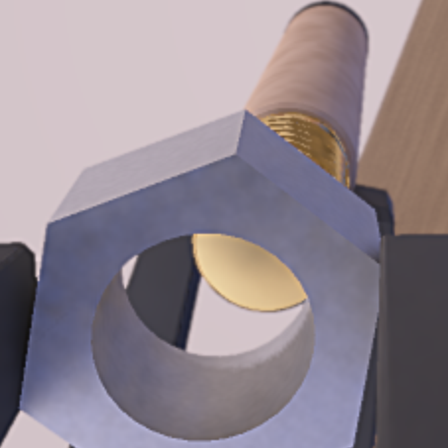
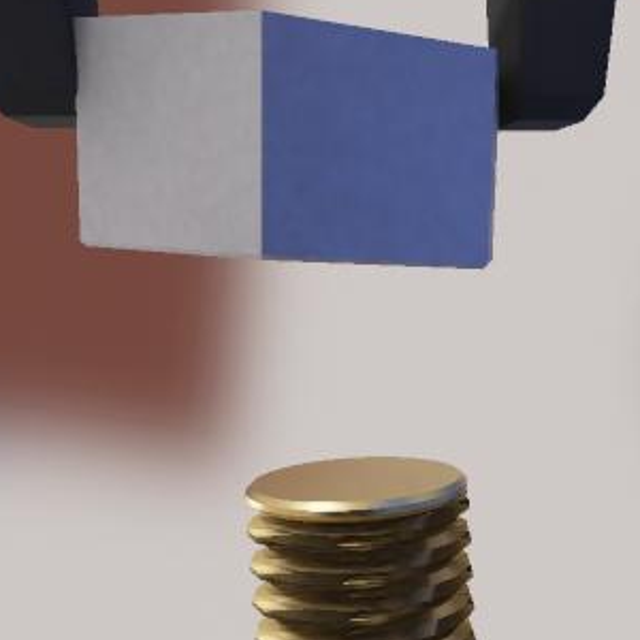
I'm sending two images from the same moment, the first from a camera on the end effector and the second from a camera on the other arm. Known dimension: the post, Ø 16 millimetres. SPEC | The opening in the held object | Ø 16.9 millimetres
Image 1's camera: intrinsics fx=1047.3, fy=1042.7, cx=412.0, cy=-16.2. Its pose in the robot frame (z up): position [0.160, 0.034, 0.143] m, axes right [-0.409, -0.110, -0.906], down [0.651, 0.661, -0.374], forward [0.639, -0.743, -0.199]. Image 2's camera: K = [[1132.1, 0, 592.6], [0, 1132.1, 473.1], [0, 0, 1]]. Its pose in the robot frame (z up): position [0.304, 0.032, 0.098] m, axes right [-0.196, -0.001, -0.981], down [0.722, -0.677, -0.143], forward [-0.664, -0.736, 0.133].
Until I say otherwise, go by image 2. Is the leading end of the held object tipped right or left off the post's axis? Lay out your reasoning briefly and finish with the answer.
Leading end at (307, 255)
10 mm back along its center line: (308, 107)
If it were straight, that would be at (297, 107)
The difference has a component of 11.4 px right
At about 15.02 px/mm, that's 11.4 / 15.02 = 0.8 mm
Its back end leans asin(0.8 / 10) = 5° that way, so its leading end points left
Answer: left
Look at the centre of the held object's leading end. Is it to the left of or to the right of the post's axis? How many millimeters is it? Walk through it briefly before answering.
Leading end at (307, 255), post at (357, 477)
Gap along the axis ≈ 15.3 mm
Pushed straight on, it lands at (321, 468)
Its miss has a component of 35.4 px left
Scale that way ≈ 14.24 px/mm
Offset = 35.4 / 14.24 = 2.5 mm
Answer: left, 2.5 mm
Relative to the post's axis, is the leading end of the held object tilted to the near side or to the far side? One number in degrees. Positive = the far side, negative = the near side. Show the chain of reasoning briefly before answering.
Leading end at (307, 255)
10 mm back along its center line: (308, 107)
If it were straight, that would be at (297, 107)
The difference has a component of 0.0 px to the near side
At about 1.44 px/mm, that's 0.0 / 1.44 = 0.0 mm
Its back end leans asin(0.0 / 10) = 0° that way
Answer: 0
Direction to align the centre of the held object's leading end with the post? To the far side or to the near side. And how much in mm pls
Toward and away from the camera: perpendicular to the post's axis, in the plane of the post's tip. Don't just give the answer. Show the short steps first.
Image 2: leading end at (307, 255), post at (357, 477)
Image 1: leading end at (218, 267), post at (266, 244)
Let g be the gap along the axis, d the offset away from image 2's camera, and s the offset to the right in image 2
s ≈ -2.5 mm
In image 2 it looks 15.8 mm out along the axis: 0.98 g + 0.22 d = 15.8
In image 1 it looks 3.0 mm out along the axis: 0.38 g - 0.89 d - 0.25 s = 3.0
Solving: g = 15.3 mm, d = 3.8 mm
Answer: near side, 3.8 mm
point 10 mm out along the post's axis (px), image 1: (254, 284)
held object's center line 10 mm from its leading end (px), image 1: (208, 317)
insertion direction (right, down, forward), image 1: [-0.03, -0.13, 0.99]
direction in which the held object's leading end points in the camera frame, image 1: [-0.10, -0.13, 0.99]
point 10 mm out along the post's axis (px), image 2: (349, 335)
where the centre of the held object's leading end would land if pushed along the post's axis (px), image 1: (242, 208)
